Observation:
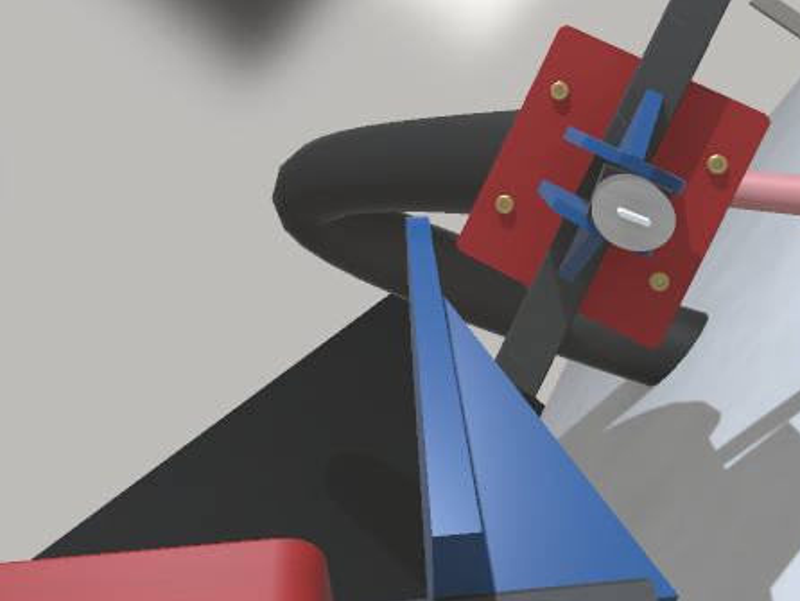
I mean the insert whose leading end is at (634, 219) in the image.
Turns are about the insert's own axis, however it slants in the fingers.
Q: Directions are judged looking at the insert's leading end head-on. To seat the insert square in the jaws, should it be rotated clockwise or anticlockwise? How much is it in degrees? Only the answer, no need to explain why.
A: 5 degrees clockwise
